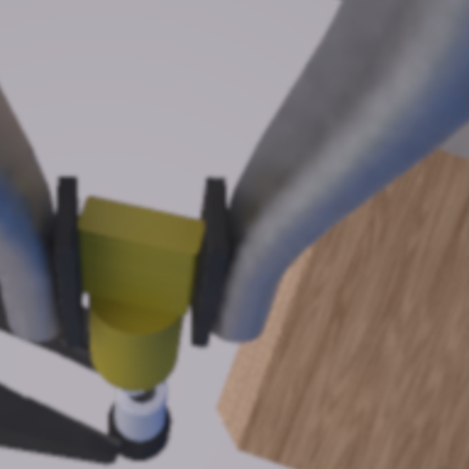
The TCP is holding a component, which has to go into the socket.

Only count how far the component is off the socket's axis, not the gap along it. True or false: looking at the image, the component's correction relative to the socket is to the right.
True

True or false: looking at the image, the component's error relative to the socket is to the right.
False
